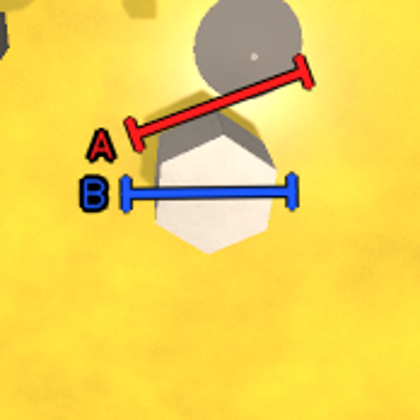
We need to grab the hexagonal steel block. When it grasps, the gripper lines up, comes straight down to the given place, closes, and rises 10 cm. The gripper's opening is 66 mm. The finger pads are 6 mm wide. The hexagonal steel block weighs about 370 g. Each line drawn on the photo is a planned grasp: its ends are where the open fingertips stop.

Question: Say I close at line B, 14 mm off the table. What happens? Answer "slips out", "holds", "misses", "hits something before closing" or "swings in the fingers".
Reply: holds
